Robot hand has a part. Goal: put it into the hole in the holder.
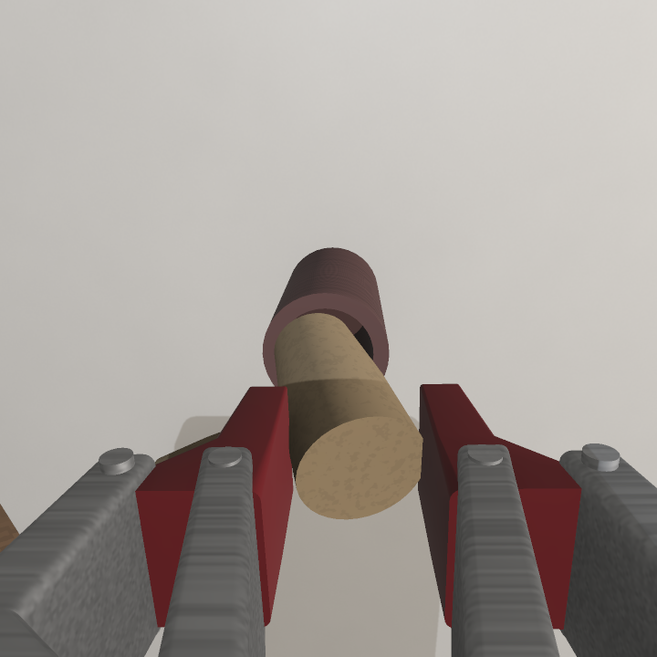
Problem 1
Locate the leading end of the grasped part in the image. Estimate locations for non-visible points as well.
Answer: (313, 348)
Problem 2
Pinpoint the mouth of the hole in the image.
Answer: (325, 354)
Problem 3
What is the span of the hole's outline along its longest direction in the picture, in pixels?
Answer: 95 px
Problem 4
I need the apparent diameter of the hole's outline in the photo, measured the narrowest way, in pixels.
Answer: 88 px
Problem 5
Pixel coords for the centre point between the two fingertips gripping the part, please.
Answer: (354, 440)
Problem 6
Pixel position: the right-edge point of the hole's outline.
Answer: (372, 361)
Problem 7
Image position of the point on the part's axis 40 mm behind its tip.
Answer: (358, 460)
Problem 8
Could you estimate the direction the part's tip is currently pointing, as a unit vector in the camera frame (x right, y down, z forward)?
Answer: [-0.23, -0.49, 0.84]
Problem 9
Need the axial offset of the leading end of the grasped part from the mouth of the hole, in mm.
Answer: 3 mm
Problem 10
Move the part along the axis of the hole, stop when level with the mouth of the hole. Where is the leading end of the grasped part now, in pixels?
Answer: (314, 343)
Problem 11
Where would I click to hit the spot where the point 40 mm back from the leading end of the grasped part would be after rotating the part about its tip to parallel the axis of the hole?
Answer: (299, 427)
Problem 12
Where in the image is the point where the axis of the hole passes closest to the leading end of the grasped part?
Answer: (325, 359)
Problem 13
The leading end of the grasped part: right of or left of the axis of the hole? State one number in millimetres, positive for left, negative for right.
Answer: 3
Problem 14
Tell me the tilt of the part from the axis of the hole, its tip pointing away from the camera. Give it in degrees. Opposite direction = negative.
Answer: -10
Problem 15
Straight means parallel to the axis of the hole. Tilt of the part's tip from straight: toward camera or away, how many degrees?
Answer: Toward, 10°
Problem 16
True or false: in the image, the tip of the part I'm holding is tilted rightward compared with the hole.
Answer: False
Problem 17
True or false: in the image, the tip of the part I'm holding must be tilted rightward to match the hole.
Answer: True
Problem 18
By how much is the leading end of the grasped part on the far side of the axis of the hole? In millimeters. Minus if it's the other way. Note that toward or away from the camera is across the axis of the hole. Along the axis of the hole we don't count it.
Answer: -2
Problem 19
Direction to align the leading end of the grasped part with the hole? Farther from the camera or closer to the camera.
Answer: farther
